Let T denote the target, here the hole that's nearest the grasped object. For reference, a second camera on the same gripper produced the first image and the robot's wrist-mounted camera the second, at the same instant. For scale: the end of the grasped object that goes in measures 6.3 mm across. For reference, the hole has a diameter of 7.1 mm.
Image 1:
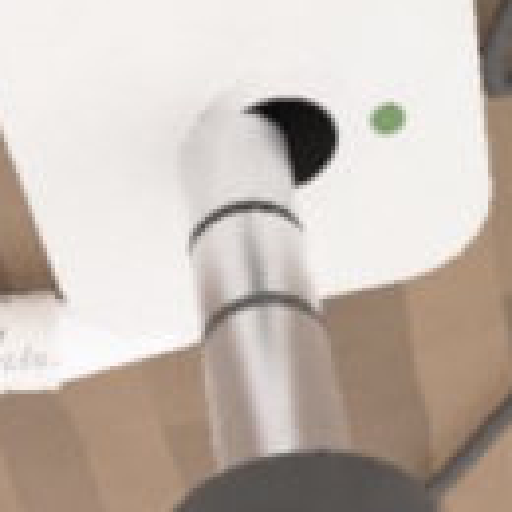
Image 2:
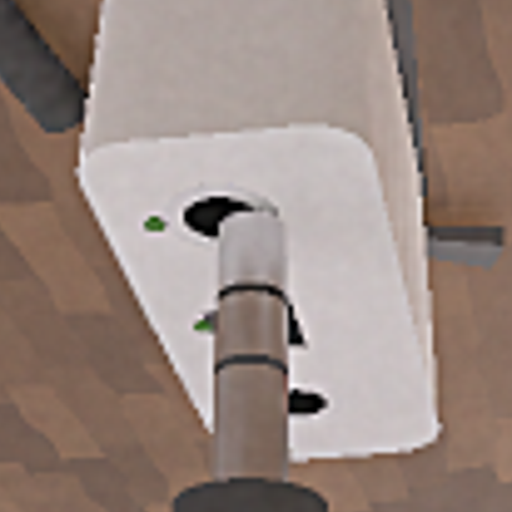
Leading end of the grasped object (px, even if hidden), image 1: (229, 148)
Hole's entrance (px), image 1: (278, 146)
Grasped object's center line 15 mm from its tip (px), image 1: (258, 318)
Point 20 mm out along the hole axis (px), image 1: (335, 378)
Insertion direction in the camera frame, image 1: [0.03, -0.71, 0.70]
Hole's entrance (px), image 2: (221, 218)
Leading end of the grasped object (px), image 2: (252, 222)
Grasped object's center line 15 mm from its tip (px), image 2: (251, 356)
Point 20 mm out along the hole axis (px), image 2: (212, 402)
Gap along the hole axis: 0 mm
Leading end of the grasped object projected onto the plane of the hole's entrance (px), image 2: (252, 220)
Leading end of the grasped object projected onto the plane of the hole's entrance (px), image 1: (228, 146)
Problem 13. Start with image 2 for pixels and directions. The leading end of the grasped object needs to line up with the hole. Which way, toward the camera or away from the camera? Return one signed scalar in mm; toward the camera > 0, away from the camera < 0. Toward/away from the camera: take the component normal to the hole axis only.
0
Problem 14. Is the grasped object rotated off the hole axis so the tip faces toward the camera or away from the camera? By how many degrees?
1° away
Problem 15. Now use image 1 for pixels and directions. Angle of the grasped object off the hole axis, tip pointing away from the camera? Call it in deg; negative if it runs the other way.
-1
